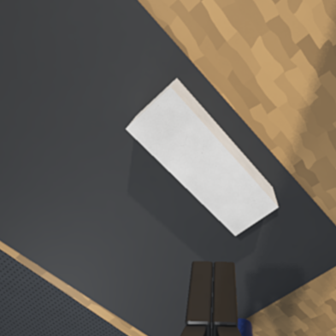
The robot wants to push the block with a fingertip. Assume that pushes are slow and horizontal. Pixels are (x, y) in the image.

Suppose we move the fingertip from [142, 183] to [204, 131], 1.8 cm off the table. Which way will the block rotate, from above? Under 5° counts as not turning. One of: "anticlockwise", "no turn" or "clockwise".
clockwise
